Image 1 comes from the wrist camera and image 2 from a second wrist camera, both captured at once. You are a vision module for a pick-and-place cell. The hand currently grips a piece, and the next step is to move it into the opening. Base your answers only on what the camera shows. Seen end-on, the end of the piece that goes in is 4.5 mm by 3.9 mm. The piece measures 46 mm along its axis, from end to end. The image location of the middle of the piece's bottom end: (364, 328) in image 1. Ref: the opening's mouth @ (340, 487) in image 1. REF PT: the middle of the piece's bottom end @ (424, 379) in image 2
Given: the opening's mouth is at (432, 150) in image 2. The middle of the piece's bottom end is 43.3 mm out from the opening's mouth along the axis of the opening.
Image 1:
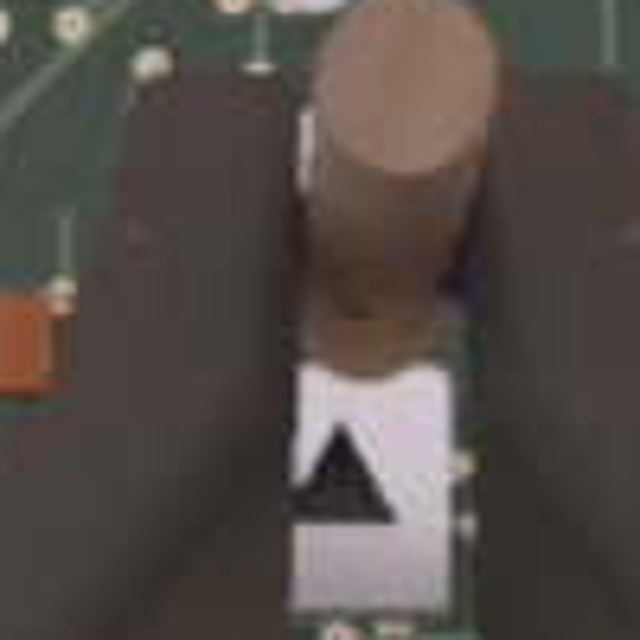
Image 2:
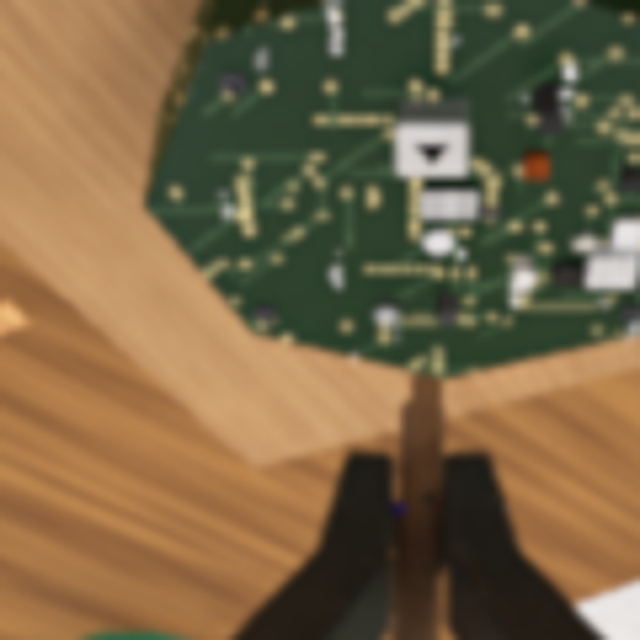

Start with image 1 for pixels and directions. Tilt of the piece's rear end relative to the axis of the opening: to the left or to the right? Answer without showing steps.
Right

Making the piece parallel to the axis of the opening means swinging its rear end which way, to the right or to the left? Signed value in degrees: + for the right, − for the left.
-2

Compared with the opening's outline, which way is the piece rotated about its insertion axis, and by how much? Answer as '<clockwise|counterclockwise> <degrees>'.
clockwise 20
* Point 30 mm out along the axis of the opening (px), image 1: (334, 388)
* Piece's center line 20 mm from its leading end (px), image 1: (380, 233)
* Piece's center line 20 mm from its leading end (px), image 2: (419, 509)
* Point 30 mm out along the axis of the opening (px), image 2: (433, 301)
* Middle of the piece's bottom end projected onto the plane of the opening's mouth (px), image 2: (423, 152)
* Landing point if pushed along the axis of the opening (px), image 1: (367, 482)

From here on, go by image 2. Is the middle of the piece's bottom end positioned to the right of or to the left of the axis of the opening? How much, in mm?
1 mm left

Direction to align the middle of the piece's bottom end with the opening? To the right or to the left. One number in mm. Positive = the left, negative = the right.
-1
